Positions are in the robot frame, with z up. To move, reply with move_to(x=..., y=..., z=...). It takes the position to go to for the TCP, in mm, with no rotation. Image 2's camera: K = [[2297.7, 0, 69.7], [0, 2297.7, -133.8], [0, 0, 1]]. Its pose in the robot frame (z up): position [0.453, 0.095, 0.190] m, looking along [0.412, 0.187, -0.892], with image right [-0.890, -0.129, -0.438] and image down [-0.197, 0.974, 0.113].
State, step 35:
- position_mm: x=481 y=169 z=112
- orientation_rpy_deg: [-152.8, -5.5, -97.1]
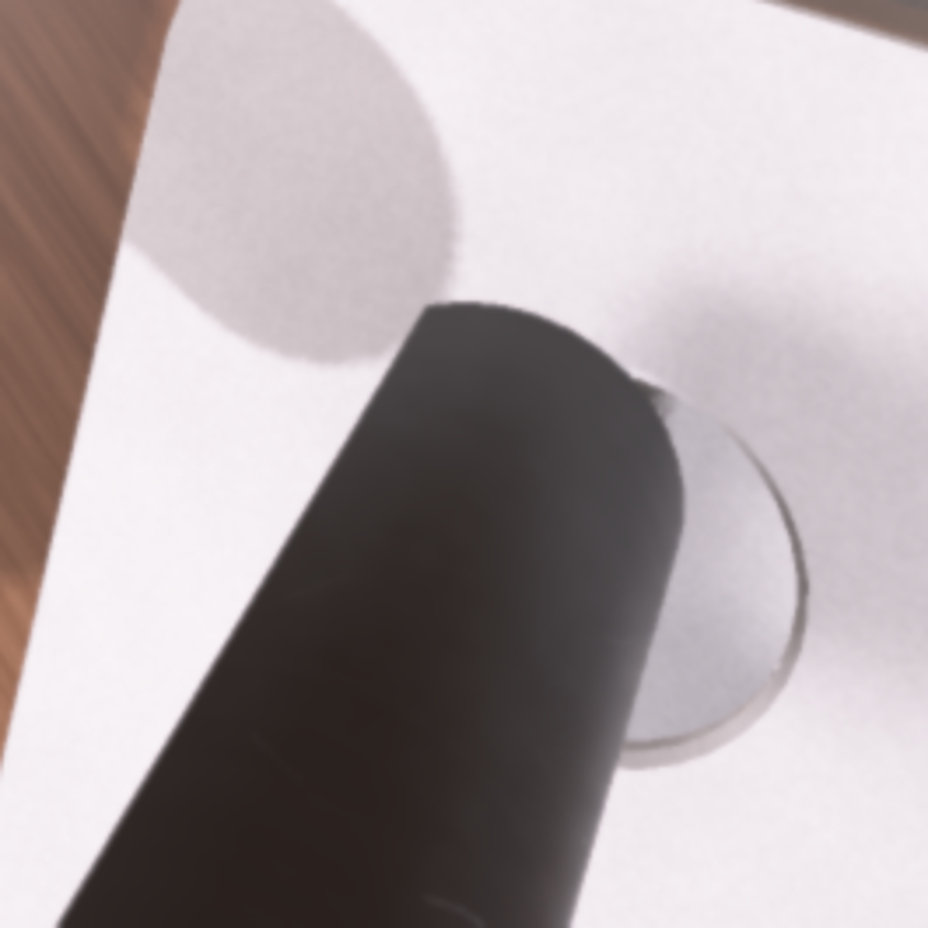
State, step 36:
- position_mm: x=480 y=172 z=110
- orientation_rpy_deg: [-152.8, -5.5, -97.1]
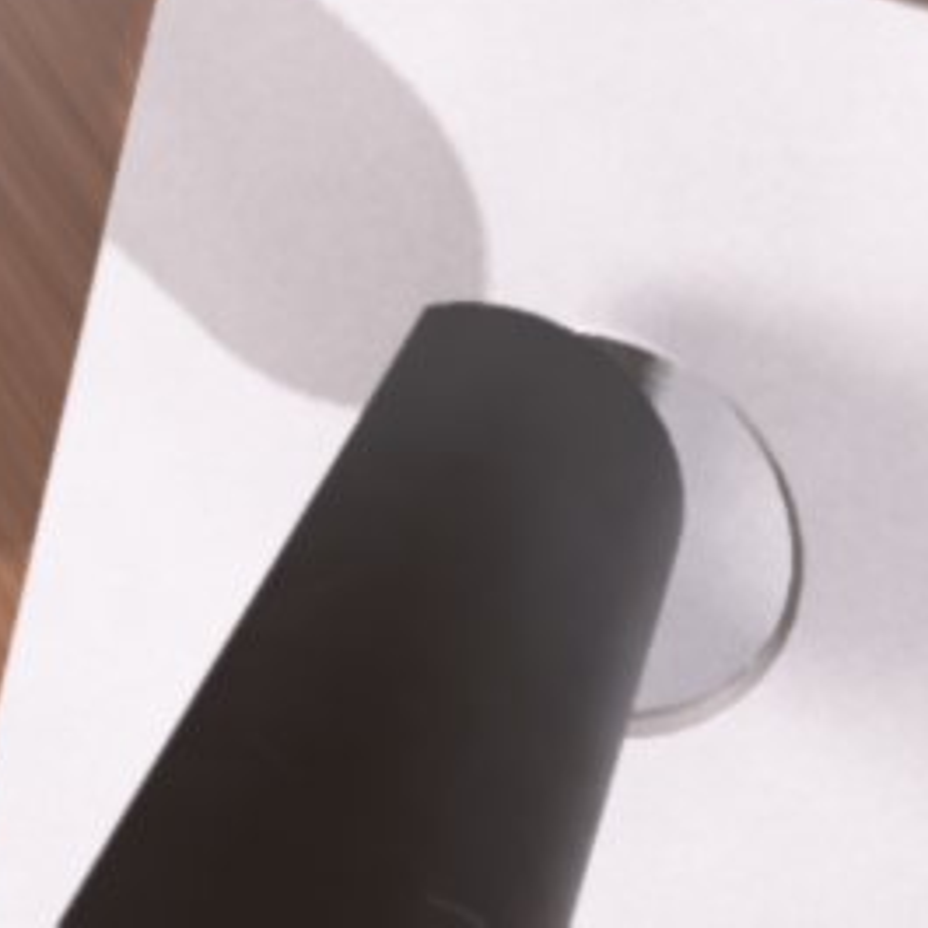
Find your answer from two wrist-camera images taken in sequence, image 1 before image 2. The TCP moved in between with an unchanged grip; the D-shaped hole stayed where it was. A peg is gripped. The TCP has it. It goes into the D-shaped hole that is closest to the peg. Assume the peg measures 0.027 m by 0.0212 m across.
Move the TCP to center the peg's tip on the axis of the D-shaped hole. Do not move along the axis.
move_to(x=475, y=179, z=110)
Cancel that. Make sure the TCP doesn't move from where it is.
move_to(x=480, y=172, z=110)
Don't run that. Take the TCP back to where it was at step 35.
move_to(x=481, y=169, z=112)
